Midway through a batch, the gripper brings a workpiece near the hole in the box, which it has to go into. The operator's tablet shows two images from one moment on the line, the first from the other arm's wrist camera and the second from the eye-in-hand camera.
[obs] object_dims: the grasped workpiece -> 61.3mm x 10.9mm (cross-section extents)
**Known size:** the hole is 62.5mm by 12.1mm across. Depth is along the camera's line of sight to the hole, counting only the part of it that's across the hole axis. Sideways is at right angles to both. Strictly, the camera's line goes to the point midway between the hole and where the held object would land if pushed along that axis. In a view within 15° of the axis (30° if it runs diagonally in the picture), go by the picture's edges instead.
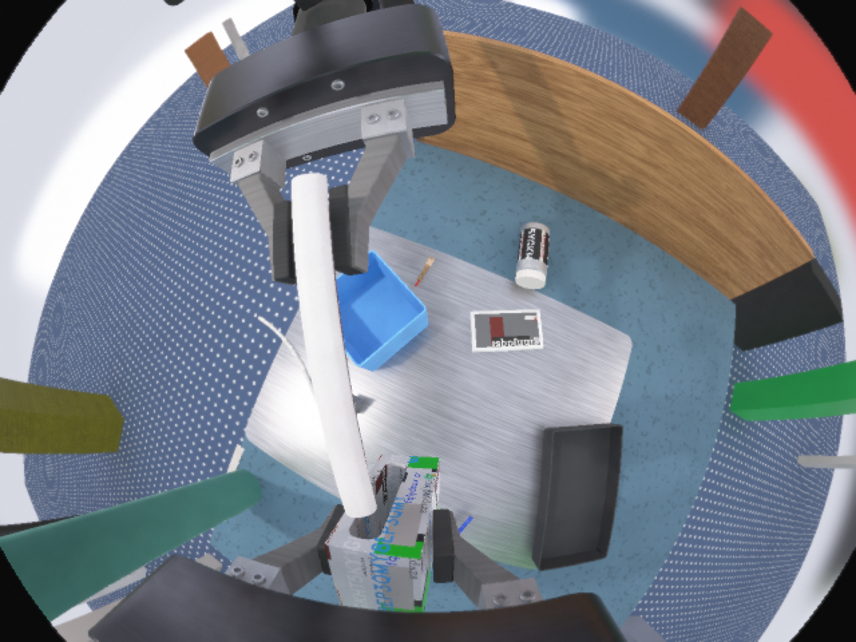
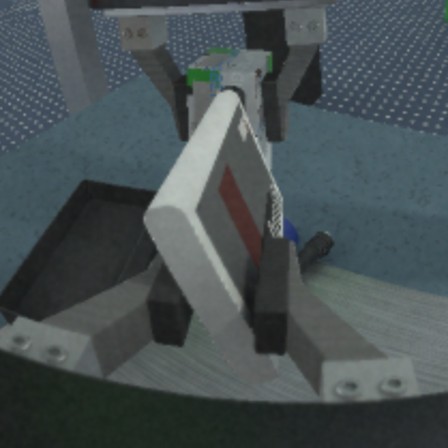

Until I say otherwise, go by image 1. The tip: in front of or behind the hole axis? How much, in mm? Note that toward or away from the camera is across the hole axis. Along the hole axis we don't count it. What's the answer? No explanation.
0 mm
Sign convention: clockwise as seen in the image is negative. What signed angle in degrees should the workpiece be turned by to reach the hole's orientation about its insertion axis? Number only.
-22.3
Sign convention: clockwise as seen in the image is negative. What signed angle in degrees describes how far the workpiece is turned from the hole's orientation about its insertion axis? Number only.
22.3
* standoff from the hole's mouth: 11 mm
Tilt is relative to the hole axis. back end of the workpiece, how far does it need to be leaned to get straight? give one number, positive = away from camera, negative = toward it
+1.8°
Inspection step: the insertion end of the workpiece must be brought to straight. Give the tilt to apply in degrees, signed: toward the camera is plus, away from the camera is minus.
1.8°
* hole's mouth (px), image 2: (233, 147)
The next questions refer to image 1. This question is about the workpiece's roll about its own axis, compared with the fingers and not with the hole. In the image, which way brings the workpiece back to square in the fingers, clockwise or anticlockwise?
clockwise
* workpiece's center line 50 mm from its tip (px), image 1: (331, 357)
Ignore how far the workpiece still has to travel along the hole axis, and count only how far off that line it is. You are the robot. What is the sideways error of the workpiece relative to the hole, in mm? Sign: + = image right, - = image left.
-11 mm
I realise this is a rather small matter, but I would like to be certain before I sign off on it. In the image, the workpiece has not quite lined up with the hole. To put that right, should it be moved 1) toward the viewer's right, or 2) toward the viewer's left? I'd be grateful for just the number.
1
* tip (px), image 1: (355, 473)
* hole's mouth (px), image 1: (382, 494)
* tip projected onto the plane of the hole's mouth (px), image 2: (254, 143)
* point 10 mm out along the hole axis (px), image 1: (381, 475)
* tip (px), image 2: (249, 153)
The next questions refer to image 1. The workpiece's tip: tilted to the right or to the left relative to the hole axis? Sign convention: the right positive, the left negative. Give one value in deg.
7.6
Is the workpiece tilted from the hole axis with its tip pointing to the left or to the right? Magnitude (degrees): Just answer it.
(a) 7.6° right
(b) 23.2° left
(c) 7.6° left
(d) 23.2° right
a
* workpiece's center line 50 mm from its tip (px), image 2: (238, 204)
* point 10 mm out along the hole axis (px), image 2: (227, 156)
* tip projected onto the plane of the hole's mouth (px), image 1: (358, 495)
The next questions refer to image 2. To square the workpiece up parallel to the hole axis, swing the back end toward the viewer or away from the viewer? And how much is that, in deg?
away, 6.5°
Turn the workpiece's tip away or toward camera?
toward
